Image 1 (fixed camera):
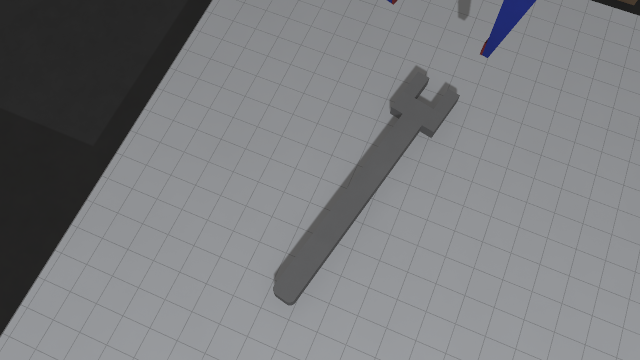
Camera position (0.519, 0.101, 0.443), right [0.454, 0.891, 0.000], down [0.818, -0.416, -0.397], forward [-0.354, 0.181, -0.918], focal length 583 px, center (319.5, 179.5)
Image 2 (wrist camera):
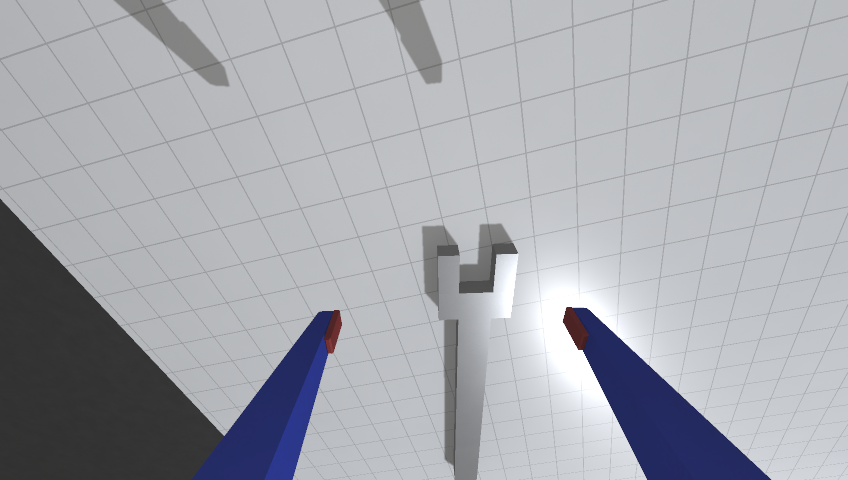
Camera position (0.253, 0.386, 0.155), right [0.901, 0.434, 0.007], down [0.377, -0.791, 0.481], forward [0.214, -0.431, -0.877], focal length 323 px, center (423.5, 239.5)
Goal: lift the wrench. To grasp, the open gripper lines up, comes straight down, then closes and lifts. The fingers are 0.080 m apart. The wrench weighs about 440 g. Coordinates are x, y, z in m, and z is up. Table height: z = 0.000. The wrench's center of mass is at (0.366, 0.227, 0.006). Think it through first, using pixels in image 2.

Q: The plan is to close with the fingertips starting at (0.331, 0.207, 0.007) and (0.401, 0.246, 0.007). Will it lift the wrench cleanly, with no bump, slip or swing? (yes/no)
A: Open fingertips: (411, 384) and (528, 379)
Their height above the table: 0.007 m
Way in: clear.
The fingers overlap it by 0.004 m from their tips.
Width at the pads: 0.018 m
Once gripped, the pads press on it head-on.
Weight: about 440 g
Center of mass: (469, 379), 0.001 m horizontally from the middle of where it's gripped
The pads can hold that.
Answer: yes
